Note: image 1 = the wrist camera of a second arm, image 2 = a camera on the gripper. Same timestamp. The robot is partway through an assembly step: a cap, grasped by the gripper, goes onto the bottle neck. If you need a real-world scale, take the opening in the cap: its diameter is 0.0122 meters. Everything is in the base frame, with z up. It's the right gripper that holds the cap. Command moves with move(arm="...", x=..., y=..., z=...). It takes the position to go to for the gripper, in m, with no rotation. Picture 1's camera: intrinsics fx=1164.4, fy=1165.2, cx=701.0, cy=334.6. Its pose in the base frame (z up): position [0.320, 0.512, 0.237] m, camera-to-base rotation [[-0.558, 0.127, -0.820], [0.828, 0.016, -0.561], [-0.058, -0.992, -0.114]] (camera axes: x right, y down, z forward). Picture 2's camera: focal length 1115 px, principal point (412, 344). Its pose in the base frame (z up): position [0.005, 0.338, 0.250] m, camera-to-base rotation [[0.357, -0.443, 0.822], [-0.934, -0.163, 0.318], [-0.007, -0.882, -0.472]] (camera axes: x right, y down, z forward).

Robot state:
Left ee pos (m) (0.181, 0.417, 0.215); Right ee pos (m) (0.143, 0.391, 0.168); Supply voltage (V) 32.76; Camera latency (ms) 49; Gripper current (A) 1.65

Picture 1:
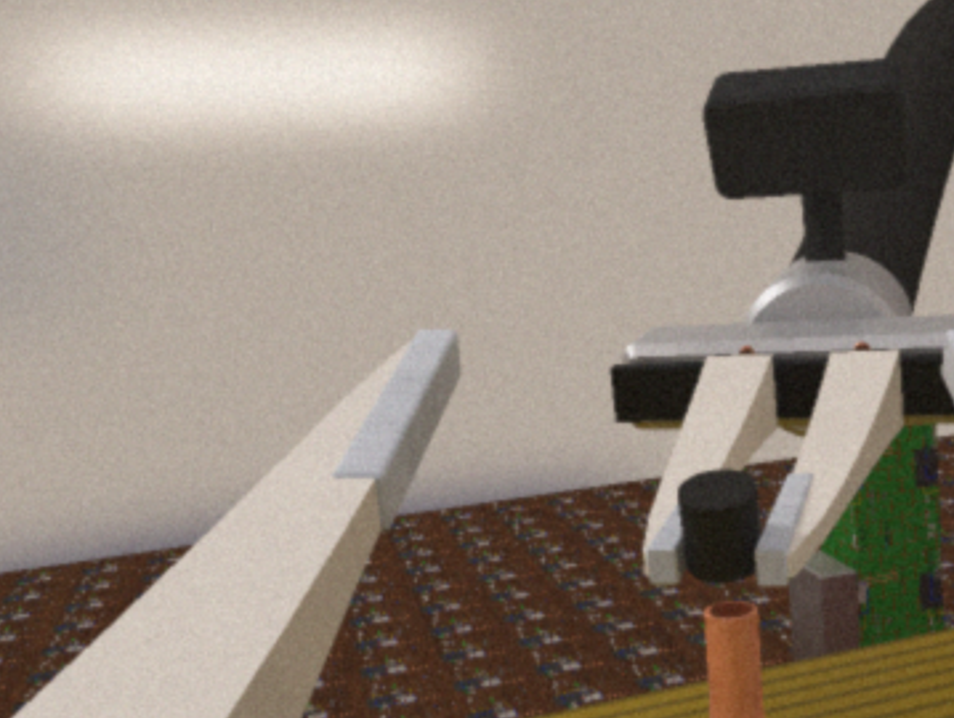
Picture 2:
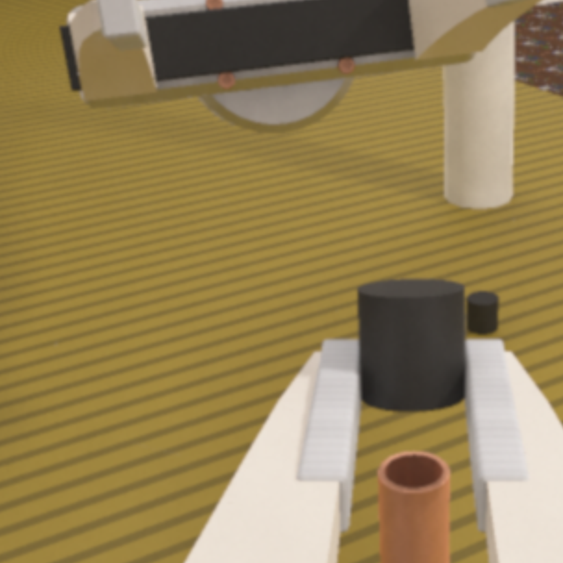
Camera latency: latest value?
49 ms
